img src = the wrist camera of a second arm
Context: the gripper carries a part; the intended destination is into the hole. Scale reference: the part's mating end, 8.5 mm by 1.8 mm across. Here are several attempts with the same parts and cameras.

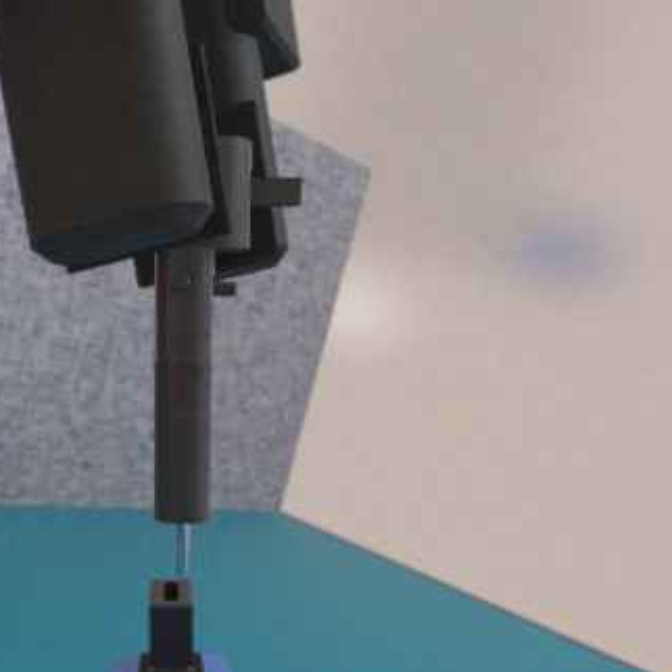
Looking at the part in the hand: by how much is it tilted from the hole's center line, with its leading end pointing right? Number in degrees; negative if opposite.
0
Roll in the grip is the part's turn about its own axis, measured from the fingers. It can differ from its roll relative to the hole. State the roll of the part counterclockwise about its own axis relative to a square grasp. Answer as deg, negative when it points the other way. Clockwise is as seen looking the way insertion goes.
21
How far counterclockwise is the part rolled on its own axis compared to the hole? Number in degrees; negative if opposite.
-1
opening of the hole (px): [171, 591]
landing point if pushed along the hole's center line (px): [181, 593]

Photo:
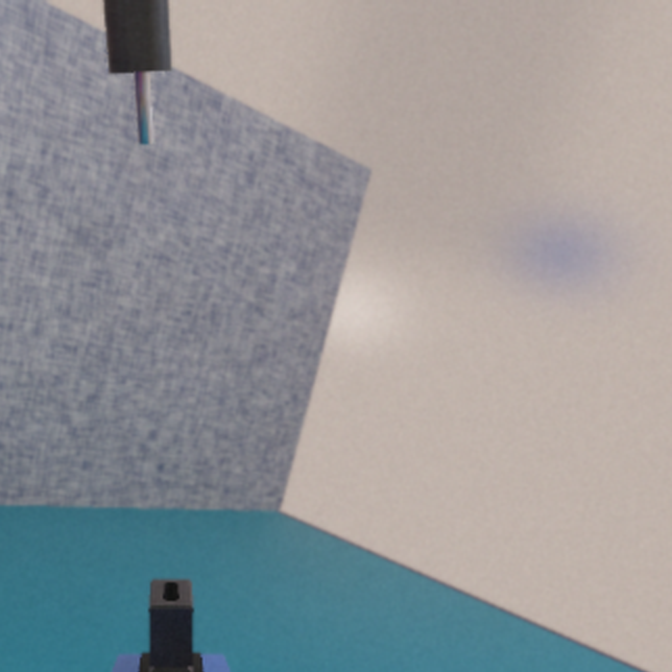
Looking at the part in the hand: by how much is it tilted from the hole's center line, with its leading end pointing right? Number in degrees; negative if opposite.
4
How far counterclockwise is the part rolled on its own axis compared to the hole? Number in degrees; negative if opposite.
-1
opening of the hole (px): [171, 591]
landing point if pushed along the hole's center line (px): [148, 591]

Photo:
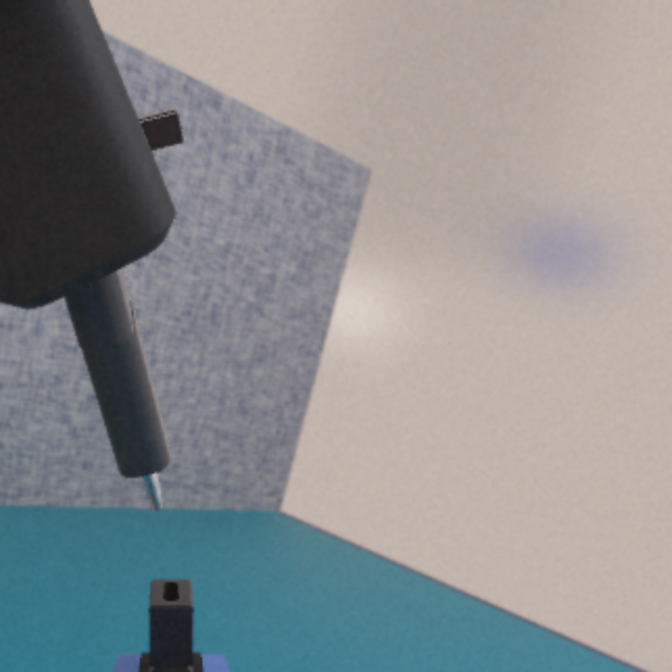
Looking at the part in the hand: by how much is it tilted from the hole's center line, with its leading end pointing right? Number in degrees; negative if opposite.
13
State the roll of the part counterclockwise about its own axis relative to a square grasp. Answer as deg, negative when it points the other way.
-7
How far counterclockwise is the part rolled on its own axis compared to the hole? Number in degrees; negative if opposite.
2
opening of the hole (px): [171, 591]
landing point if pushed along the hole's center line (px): [156, 572]

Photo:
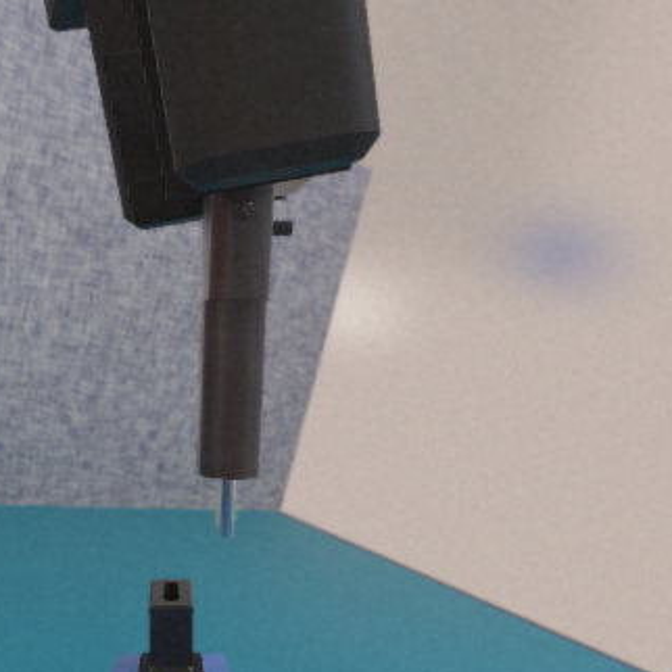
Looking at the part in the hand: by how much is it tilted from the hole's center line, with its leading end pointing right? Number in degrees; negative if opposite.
-1
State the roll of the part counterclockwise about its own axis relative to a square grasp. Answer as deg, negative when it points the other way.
-11
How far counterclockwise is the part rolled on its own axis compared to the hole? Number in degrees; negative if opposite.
2
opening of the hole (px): [171, 591]
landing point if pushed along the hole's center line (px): [223, 610]

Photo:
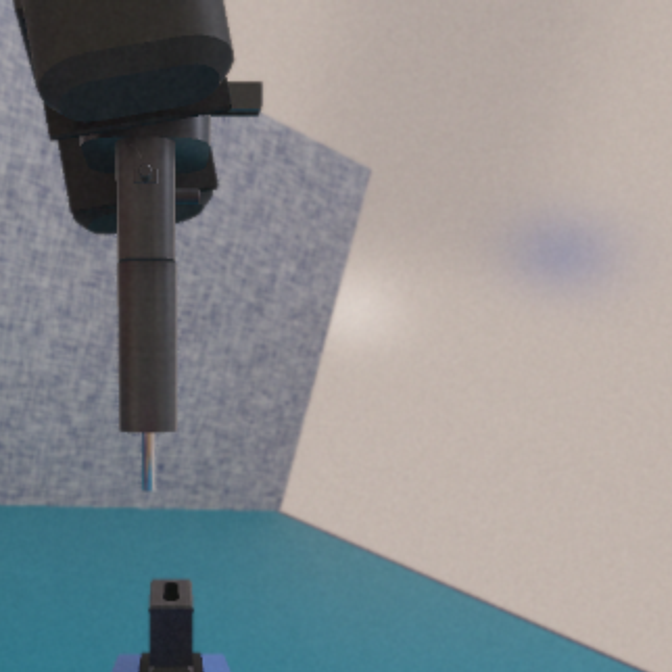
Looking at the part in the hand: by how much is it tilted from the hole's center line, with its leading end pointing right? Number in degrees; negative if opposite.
0
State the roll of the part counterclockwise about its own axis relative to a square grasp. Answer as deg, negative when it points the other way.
0
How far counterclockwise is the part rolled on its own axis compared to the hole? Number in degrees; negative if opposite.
1
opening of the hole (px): [171, 591]
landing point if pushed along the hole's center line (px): [149, 596]

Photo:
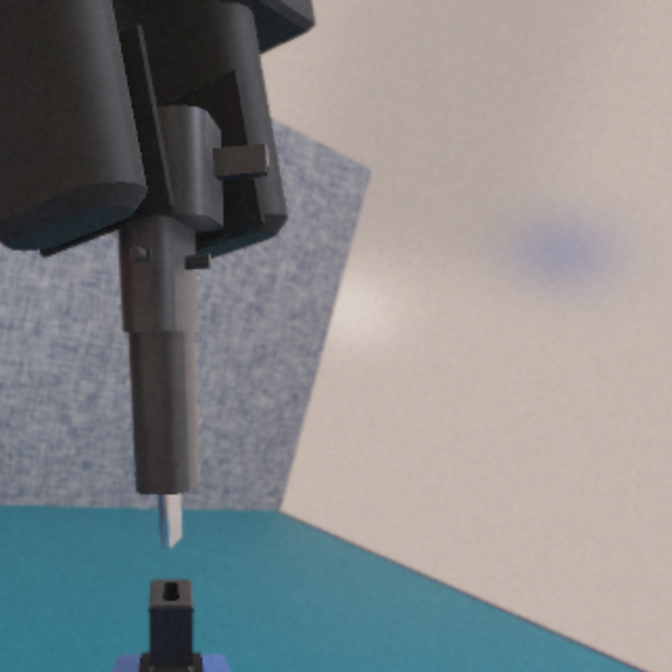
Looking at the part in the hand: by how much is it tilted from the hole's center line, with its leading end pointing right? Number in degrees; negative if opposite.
2
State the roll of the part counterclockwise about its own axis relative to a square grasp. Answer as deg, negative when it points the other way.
22
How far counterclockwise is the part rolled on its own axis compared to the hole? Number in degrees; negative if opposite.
-13
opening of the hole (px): [171, 591]
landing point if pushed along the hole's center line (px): [171, 591]

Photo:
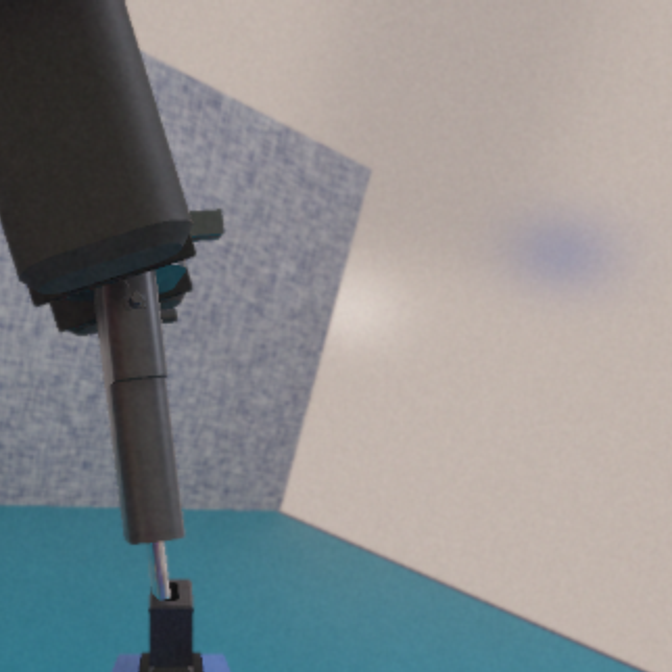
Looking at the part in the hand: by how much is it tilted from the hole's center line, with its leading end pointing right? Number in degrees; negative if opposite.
7
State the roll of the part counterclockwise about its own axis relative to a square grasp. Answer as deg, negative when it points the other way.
10
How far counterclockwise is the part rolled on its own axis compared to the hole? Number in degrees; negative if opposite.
10
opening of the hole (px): [171, 591]
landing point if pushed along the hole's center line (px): [160, 600]

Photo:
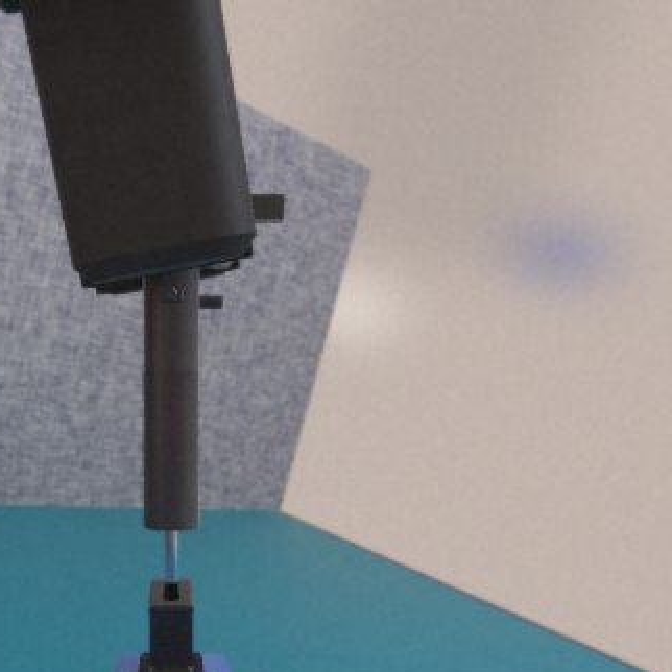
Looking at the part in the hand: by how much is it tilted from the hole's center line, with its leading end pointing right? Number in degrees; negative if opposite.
0
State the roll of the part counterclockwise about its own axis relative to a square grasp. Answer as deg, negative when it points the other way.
0
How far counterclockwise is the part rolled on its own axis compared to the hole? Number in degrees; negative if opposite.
0
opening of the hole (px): [171, 591]
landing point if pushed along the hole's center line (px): [171, 591]
